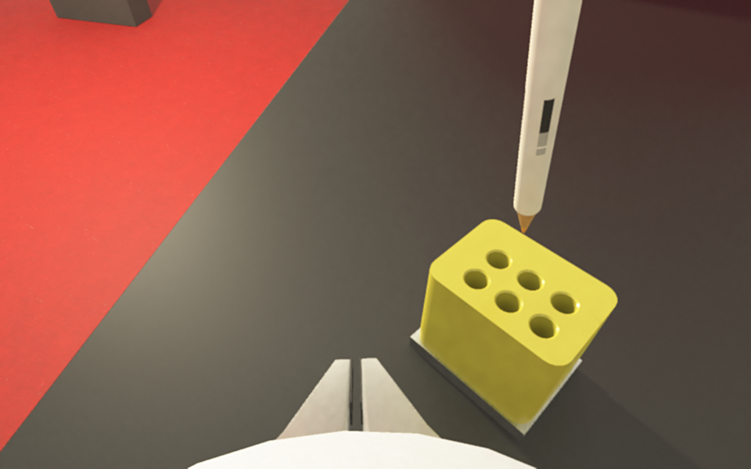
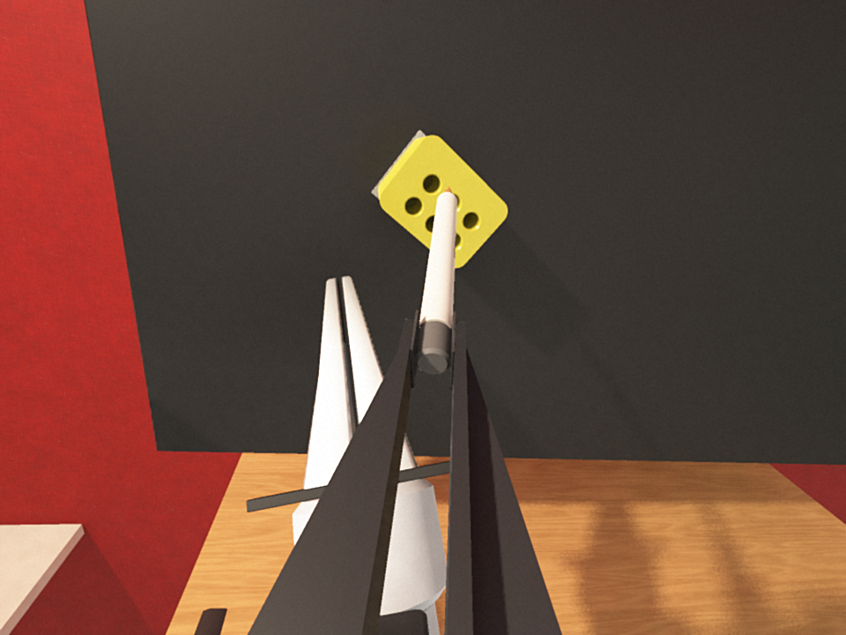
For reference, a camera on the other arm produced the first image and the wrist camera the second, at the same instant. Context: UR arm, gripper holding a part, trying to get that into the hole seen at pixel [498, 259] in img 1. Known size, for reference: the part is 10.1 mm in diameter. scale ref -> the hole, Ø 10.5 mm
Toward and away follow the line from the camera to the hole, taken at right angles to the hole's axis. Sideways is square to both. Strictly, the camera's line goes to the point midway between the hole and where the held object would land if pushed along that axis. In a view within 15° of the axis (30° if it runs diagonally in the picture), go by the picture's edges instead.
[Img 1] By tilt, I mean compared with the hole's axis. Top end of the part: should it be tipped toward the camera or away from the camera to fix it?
away
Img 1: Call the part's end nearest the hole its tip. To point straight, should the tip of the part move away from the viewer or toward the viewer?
toward
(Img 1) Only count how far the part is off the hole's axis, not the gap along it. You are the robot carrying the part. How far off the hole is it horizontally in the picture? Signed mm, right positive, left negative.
+6 mm
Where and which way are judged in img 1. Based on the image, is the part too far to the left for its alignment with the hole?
No
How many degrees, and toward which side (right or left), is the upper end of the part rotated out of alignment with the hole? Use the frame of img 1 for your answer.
6° to the left
